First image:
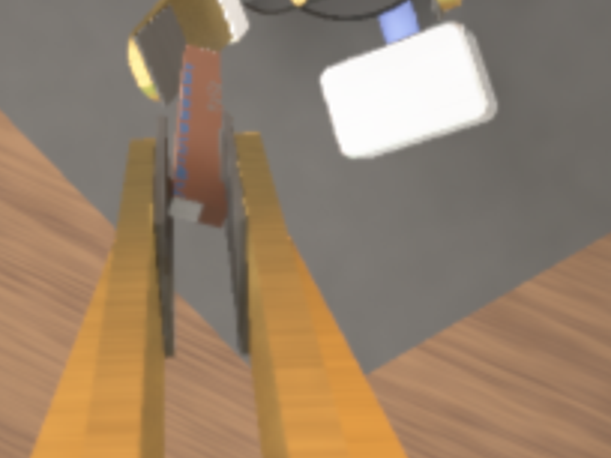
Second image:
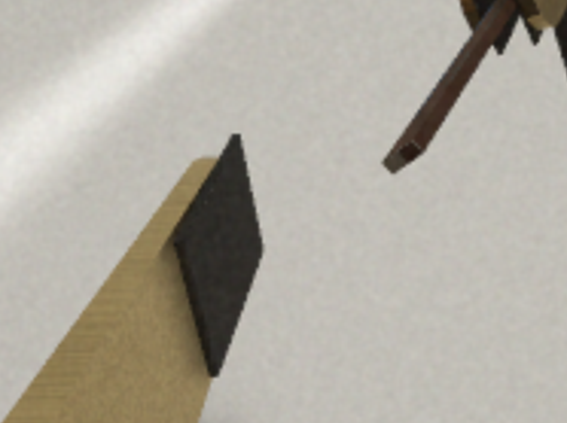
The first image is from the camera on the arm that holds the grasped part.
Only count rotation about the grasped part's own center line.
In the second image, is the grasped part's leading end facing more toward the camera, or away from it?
toward
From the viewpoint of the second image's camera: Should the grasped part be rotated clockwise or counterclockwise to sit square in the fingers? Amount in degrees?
19° clockwise
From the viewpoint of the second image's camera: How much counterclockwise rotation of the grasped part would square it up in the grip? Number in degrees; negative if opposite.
-19
